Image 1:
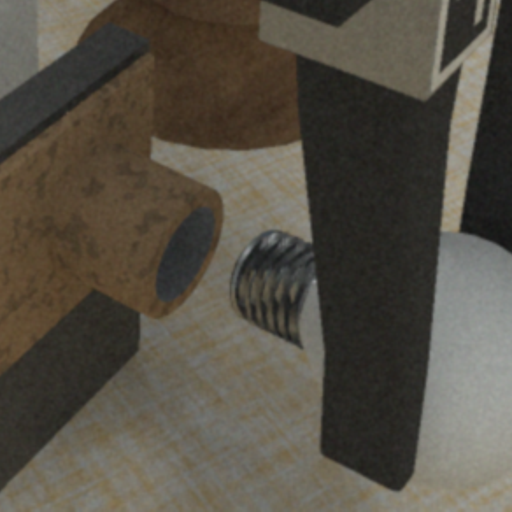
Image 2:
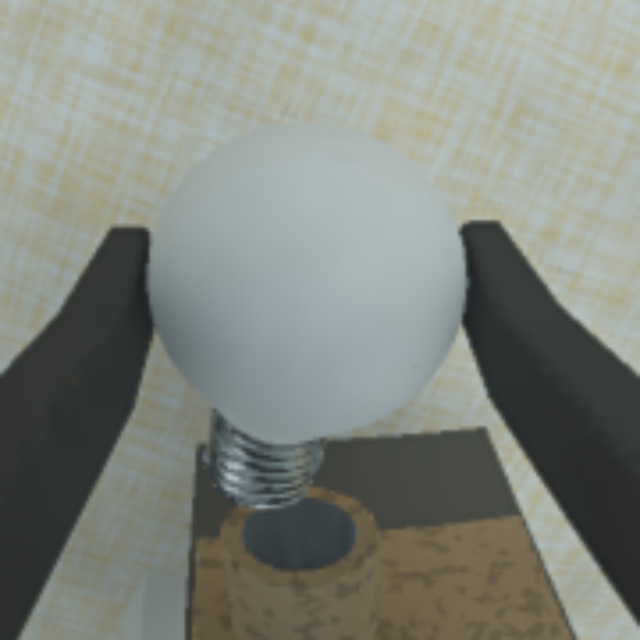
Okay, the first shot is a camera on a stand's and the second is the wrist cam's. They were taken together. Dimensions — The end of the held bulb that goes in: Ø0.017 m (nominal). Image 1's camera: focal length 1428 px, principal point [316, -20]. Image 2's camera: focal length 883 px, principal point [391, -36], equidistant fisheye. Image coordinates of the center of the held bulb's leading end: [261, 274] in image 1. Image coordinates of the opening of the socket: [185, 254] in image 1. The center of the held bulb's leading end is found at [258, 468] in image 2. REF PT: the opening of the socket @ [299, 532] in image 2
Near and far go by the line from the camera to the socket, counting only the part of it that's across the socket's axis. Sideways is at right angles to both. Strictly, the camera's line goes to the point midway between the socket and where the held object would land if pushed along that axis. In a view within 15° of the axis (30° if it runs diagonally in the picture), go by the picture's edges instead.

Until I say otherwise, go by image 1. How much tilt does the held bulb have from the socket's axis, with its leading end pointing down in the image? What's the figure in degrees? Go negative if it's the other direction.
1.0

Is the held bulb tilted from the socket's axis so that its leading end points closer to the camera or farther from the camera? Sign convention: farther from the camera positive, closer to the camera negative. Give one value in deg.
18.1

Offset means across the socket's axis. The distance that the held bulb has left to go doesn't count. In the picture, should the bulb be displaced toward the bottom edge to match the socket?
Yes

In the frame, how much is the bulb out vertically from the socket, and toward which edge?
3 mm, toward the top edge

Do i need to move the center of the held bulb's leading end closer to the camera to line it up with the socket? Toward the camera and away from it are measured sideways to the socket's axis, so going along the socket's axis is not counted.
Yes

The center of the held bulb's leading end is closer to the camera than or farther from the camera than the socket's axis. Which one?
Farther

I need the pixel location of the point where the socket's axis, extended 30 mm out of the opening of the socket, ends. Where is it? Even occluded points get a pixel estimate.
[336, 329]

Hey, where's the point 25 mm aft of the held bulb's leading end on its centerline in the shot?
[371, 325]

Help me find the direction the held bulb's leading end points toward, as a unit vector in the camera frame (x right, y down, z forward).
[-0.74, -0.20, 0.65]

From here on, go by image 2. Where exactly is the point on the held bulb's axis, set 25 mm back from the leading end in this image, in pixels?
[286, 358]

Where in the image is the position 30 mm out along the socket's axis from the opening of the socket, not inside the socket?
[290, 378]

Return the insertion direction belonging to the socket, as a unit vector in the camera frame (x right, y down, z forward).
[-0.01, 0.99, 0.11]

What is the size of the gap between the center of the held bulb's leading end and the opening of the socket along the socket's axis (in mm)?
12

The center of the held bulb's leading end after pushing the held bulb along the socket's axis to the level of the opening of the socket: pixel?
[263, 525]

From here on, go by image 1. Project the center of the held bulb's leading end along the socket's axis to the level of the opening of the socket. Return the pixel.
[203, 245]

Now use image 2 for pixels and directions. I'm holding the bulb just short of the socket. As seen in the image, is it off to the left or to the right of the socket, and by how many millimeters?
To the left, 5 mm

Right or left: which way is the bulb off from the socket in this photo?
It's off to the left.
